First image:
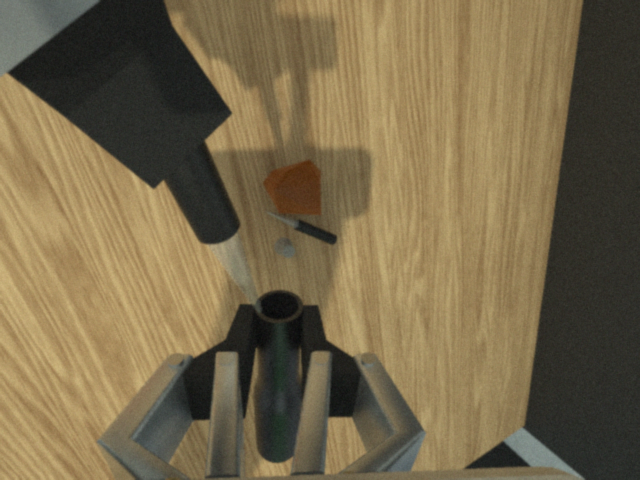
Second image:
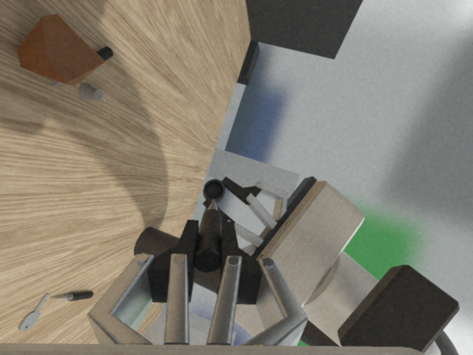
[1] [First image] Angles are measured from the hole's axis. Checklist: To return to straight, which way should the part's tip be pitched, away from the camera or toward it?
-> The tip should be pitched 9° toward the camera.
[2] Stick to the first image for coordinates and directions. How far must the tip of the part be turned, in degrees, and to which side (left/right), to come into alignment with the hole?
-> 15 degrees, left
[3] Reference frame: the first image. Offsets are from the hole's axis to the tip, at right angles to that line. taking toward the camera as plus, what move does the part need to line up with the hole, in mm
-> -5 mm
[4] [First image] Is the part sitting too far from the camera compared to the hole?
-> No
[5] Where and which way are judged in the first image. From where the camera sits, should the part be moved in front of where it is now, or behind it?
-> behind
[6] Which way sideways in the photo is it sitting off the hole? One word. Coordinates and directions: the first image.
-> left
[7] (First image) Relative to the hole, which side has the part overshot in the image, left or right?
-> Left
